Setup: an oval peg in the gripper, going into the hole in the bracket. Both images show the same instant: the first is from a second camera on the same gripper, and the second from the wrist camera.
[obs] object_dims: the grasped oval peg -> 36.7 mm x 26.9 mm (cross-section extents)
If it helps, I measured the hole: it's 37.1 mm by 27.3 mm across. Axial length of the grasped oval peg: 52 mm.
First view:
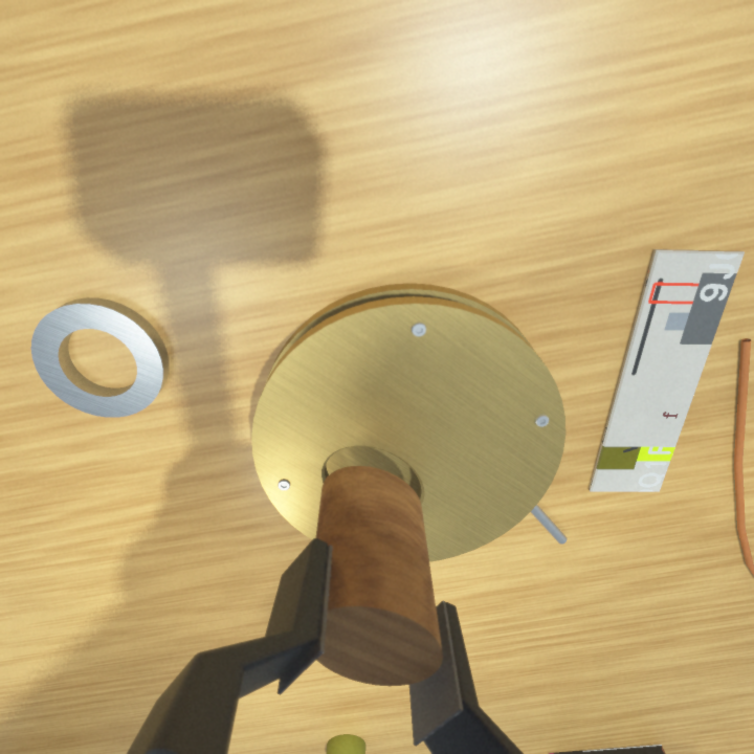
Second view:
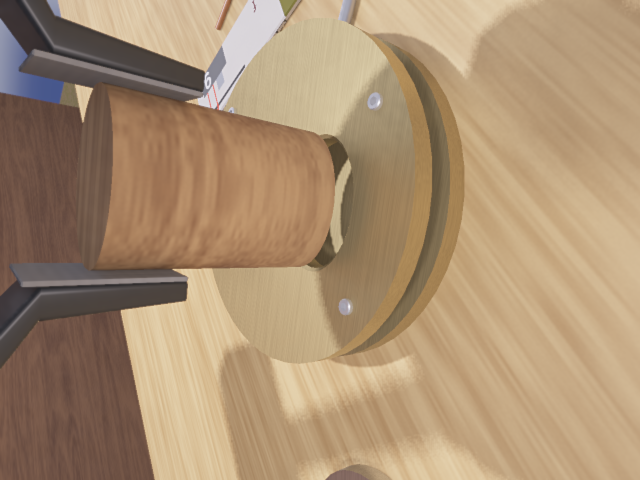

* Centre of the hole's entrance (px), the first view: [373, 485]
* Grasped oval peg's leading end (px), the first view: [372, 502]
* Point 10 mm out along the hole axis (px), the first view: [374, 505]
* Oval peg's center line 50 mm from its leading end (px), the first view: [374, 641]
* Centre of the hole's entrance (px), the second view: [316, 203]
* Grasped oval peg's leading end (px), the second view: [301, 199]
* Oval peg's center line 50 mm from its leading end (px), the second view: [103, 178]
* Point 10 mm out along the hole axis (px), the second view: [288, 200]
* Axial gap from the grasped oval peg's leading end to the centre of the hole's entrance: 6.8 mm
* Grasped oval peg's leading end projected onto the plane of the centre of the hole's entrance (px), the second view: [320, 201]
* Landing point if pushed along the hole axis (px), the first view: [372, 488]
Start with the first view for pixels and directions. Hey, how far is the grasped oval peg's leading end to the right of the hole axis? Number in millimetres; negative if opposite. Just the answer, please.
-0.5
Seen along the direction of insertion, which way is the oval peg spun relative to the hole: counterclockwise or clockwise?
It's spun counterclockwise.
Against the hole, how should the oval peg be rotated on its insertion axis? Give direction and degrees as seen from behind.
Clockwise 2°
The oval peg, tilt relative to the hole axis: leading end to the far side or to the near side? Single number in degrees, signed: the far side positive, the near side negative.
0
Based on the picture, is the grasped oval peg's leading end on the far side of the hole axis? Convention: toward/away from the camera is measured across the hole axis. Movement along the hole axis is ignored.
Yes
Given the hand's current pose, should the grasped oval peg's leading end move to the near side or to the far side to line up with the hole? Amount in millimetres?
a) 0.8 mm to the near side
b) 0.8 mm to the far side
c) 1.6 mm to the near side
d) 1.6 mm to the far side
c
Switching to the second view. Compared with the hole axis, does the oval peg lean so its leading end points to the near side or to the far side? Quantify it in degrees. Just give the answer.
0 degrees
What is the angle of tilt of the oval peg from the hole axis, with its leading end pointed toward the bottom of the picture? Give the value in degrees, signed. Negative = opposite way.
0
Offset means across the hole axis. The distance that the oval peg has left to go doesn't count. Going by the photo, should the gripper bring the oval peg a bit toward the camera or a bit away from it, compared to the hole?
A bit away from the camera, 1.6 mm.
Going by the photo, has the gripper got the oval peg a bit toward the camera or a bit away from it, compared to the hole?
A bit toward the camera, 1.6 mm.
